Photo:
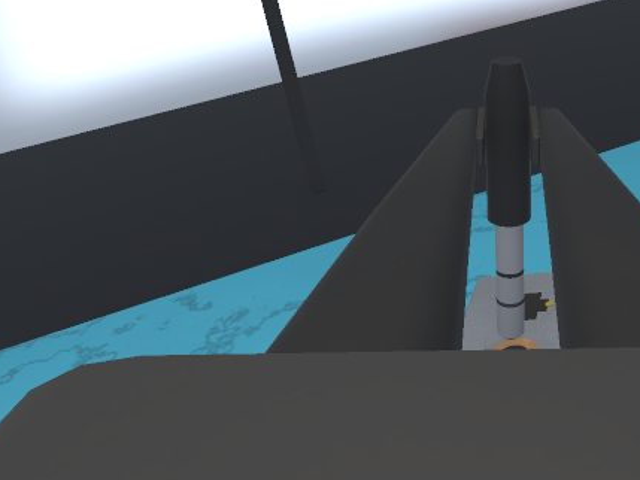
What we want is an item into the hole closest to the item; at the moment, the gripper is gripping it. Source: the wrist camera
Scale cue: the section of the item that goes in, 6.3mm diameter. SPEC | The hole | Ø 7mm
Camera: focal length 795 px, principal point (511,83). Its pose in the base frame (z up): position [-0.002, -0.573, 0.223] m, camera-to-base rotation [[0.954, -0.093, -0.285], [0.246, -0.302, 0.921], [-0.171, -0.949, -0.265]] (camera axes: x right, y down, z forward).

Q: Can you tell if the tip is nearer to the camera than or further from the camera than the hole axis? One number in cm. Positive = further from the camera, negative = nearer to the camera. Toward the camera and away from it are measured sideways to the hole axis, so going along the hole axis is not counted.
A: 0.5
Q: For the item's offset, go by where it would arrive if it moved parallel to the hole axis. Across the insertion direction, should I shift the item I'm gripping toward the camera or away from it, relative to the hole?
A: I should shift it toward the camera.
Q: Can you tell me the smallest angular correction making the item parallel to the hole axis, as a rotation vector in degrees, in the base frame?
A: [1, -9, 0]
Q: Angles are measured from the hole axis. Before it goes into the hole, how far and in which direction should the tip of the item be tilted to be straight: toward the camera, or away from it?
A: 3° toward the camera
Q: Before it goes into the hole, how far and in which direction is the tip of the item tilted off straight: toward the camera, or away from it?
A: 3° away from the camera
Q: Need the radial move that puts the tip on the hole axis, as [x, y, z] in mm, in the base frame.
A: [1.4, -4.8, 0.0]
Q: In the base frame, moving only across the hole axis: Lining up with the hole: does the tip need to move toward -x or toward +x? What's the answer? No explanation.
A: +x
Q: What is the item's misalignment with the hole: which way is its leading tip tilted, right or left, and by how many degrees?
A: Left, 9 degrees
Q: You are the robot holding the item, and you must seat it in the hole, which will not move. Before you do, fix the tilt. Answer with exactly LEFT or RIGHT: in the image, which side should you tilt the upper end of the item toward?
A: LEFT
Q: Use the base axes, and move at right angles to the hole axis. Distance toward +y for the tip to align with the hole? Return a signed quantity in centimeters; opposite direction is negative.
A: -0.5
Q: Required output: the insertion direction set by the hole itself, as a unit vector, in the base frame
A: [0.00, 0.00, -1.00]
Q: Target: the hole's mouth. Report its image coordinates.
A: (513,354)
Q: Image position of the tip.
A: (510,333)
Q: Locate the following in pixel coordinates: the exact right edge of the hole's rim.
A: (528,351)
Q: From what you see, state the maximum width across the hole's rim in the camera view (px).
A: 31
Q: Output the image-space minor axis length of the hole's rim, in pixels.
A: 18
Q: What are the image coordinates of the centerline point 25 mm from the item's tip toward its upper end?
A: (509,237)
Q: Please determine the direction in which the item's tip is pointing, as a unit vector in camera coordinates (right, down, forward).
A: [0.01, 0.96, 0.29]
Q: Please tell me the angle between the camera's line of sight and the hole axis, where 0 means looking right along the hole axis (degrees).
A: 56
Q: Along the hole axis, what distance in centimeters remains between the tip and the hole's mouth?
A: 0.2 cm
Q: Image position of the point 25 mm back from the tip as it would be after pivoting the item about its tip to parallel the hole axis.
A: (491,237)
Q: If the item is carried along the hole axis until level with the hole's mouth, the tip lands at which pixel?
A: (512,341)
